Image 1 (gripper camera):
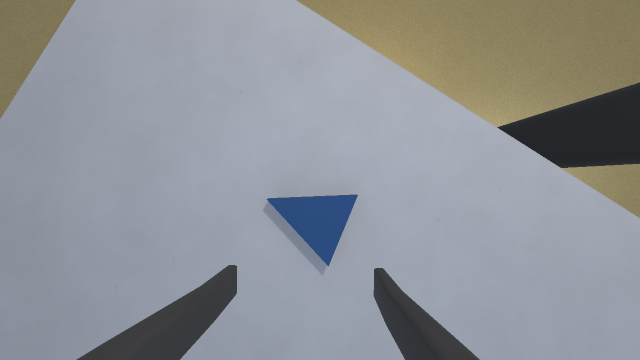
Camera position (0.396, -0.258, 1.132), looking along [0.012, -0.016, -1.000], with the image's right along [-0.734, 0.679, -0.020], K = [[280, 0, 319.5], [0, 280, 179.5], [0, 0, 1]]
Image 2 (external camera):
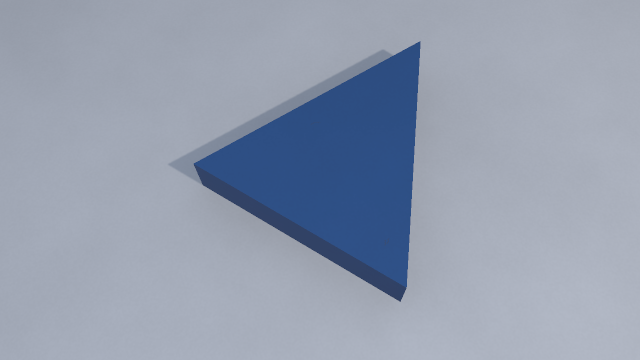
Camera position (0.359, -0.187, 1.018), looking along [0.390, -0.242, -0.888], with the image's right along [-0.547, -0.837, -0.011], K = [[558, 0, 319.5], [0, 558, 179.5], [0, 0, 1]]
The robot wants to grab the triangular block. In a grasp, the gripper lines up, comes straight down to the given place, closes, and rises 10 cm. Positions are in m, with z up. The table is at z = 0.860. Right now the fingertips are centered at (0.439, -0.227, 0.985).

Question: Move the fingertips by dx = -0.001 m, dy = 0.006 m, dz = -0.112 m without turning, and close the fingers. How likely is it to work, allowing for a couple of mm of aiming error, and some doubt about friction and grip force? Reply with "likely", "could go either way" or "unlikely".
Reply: could go either way

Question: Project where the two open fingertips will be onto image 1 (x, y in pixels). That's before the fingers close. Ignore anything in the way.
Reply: (280, 241) and (358, 243)

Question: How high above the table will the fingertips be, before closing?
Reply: 0.013 m

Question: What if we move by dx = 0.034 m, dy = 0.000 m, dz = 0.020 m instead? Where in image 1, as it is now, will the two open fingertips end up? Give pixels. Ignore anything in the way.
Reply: (169, 345) and (326, 349)

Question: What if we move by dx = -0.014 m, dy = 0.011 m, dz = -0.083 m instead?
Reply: (290, 243) and (378, 245)
